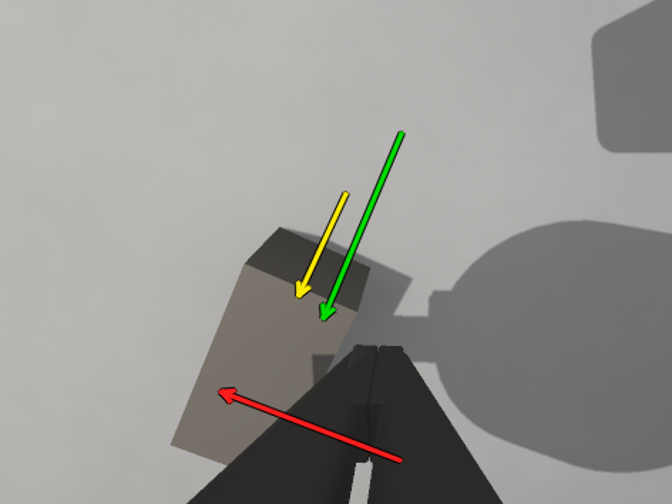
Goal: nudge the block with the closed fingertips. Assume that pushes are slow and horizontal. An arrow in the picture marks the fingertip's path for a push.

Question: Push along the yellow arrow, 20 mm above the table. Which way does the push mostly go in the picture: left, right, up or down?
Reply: down

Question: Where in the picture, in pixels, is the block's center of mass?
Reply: (274, 352)

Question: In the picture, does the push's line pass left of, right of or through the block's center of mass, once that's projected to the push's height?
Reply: Through it

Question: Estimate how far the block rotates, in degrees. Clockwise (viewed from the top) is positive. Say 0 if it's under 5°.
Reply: 0
